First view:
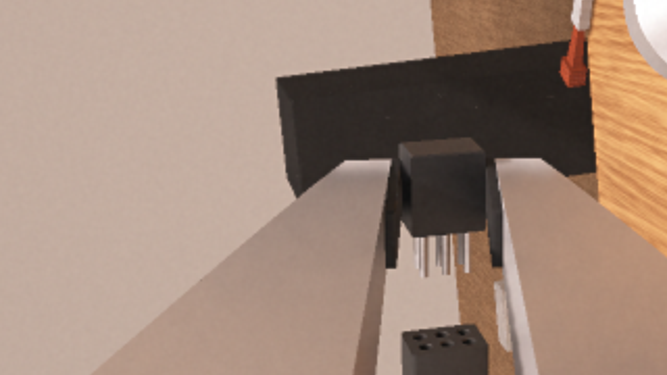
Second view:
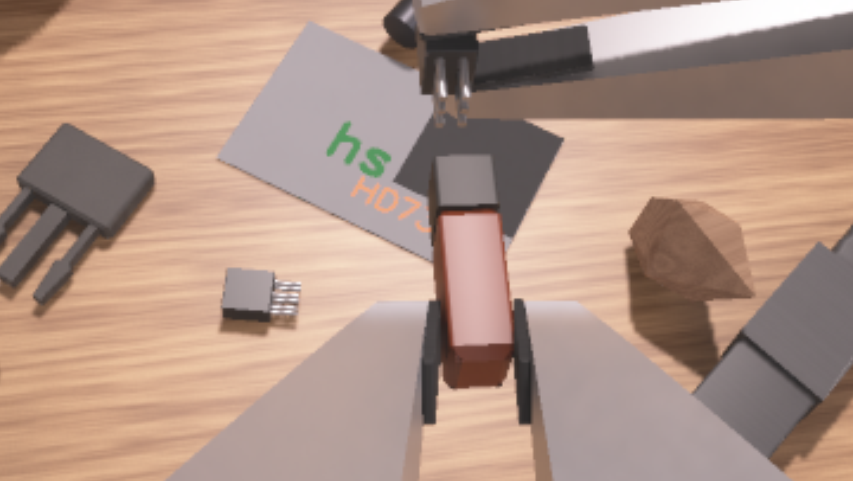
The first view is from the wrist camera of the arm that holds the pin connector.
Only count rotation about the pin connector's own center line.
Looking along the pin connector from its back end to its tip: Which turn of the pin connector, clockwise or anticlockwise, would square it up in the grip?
Clockwise

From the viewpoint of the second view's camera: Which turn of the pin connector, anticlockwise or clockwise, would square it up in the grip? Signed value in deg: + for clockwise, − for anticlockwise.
-14.2

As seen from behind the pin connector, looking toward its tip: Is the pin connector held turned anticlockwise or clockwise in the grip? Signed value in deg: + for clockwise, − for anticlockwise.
-14.2
